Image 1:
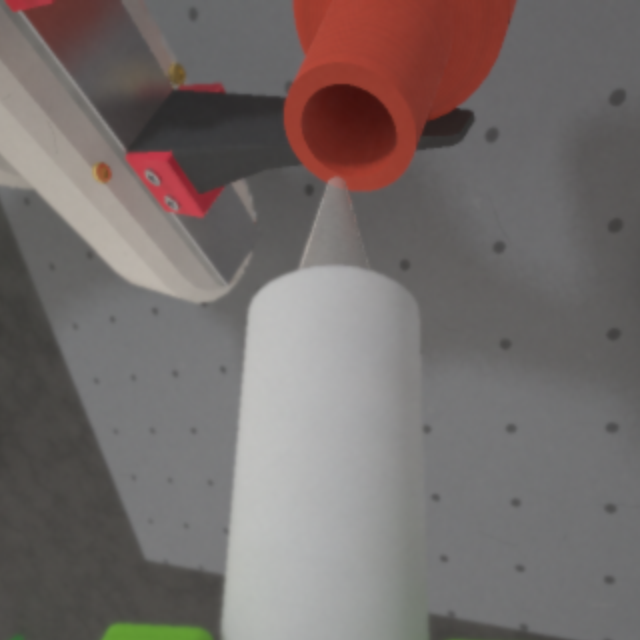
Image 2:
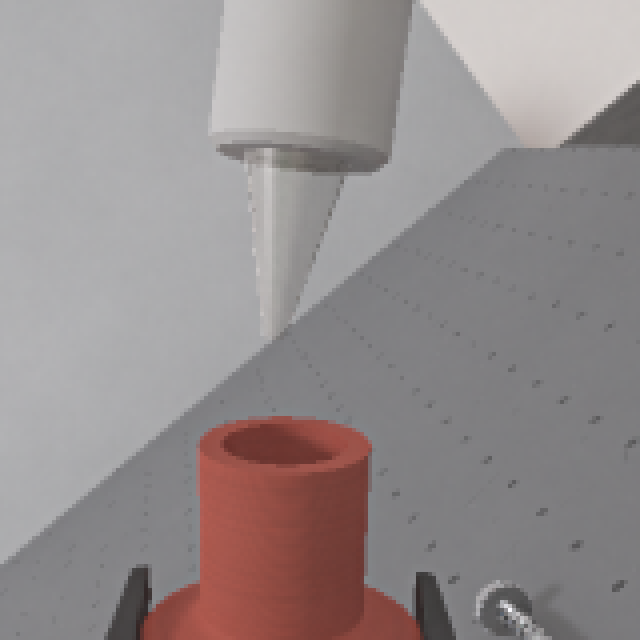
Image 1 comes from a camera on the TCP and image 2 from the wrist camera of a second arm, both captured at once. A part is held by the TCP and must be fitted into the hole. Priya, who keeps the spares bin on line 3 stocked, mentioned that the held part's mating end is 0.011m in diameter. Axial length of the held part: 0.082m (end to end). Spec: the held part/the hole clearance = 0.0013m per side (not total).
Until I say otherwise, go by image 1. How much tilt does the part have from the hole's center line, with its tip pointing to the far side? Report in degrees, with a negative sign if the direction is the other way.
4

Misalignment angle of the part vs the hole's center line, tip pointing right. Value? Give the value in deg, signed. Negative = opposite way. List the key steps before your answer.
Tip at [336, 184]
50 mm back along its center line: [324, 596]
If it were straight, that would be at [179, 567]
The difference has a component of 140.5 px right
At about 10.15 px/mm, that's 140.5 / 10.15 = 13.8 mm
Its back end leans asin(13.8 / 50) = 16° that way, so its tip points left
So: -16

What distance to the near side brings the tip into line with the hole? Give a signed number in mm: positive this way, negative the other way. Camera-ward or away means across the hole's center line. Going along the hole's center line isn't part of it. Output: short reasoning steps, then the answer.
Image 1: tip at [336, 184], hole at [348, 134]
Image 2: tip at [273, 339], hole at [284, 443]
Let g be the gap along the axis, d the offset away from image 1's camera, and s the offset to the right in image 1
s ≈ 1.1 mm
In image 1 it looks 5.3 mm out along the axis: 0.67 g + 0.74 d - 0.01 s = 5.3
In image 2 it looks 11.1 mm out along the axis: 0.94 g - 0.21 d + 0.26 s = 11.1
Solving: g = 10.9 mm, d = -2.7 mm
So: -2.7

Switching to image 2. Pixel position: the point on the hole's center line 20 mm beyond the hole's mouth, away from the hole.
[288, 257]

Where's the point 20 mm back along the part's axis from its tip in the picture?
[299, 147]

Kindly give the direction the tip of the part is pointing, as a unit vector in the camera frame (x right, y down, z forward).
[-0.13, 0.98, 0.14]

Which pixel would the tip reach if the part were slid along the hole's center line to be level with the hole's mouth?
[271, 435]

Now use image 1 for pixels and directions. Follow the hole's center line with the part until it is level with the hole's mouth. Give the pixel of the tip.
[362, 121]

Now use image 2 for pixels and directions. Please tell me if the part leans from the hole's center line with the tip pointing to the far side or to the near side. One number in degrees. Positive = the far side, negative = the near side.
-15
